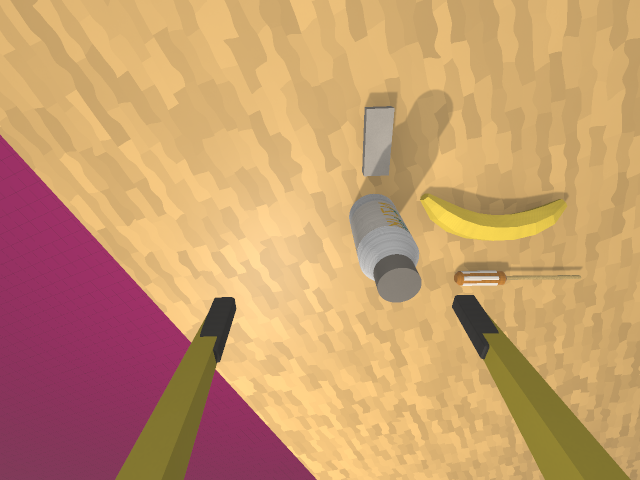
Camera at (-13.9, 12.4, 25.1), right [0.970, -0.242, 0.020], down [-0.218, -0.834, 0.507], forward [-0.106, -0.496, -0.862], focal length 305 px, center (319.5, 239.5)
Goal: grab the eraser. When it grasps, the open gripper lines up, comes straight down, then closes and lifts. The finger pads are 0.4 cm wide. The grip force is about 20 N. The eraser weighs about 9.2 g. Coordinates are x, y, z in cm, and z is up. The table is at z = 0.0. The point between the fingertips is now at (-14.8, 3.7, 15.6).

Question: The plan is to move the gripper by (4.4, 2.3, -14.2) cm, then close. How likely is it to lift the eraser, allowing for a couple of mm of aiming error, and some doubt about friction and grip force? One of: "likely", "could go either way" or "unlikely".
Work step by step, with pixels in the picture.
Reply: Open fingertips: (319, 141) and (437, 141)
Their height above the table: 1.3 cm
Way in: clear.
Between the pads: nothing. They close 0.2 cm short of it.
Answer: unlikely

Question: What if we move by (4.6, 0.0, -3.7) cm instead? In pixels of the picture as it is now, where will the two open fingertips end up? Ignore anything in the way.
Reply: (338, 234) and (515, 233)
